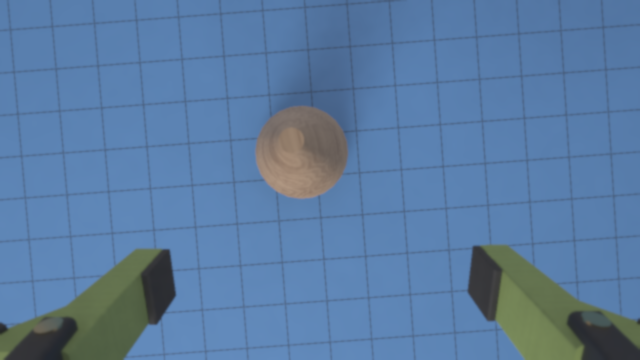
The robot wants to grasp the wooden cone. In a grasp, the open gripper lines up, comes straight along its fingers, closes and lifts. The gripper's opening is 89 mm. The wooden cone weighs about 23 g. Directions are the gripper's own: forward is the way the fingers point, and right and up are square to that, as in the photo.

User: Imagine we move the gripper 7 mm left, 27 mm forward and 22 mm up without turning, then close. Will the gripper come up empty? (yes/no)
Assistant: yes

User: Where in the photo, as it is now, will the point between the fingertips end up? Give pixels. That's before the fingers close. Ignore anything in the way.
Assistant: (301, 176)

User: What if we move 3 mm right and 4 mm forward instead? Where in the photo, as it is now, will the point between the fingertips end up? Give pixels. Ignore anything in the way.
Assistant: (332, 263)

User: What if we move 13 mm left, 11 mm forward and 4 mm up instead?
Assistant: (281, 243)
